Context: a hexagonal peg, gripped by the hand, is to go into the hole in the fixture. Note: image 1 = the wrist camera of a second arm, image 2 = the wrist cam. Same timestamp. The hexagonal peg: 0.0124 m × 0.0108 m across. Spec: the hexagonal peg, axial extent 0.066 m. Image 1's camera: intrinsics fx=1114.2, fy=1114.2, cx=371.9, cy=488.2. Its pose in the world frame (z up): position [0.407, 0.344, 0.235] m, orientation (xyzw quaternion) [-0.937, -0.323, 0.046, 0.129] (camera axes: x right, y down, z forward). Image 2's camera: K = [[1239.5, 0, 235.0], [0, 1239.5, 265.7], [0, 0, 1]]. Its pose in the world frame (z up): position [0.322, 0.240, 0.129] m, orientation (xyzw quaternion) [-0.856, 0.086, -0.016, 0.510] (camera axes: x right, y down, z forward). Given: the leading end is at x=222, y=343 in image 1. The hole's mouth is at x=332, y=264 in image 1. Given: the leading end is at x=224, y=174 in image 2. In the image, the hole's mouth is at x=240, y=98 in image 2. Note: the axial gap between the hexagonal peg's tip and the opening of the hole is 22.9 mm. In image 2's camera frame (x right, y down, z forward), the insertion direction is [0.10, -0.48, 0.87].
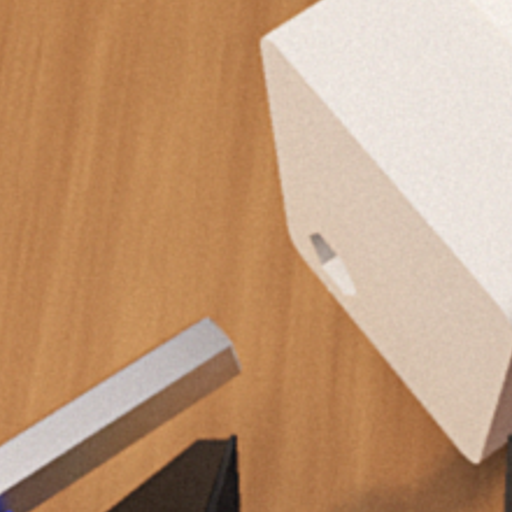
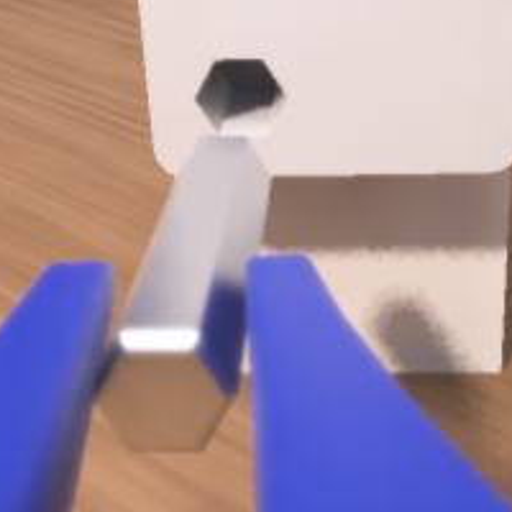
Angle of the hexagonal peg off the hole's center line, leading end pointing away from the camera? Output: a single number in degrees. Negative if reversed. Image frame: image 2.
9

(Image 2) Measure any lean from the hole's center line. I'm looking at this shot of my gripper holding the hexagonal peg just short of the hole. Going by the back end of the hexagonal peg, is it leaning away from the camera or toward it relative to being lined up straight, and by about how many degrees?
Toward the camera, 9°

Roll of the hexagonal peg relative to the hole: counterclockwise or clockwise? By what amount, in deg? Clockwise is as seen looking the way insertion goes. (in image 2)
1° clockwise

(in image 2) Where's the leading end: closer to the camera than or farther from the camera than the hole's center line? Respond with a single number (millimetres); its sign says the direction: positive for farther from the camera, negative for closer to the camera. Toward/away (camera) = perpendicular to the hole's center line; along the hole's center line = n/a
1.7

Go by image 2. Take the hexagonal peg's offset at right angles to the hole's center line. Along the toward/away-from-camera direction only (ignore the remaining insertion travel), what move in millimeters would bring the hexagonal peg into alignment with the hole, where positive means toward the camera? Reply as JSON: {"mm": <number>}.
{"mm": 1.7}
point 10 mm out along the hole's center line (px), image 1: x=284, y=297
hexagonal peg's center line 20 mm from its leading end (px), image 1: x=122, y=407
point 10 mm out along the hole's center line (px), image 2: x=234, y=124
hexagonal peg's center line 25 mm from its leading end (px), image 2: x=206, y=236
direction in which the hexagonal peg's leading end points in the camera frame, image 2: [0.07, -0.35, 0.94]
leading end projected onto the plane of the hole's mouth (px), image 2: x=240, y=109
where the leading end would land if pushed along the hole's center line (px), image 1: x=332, y=268
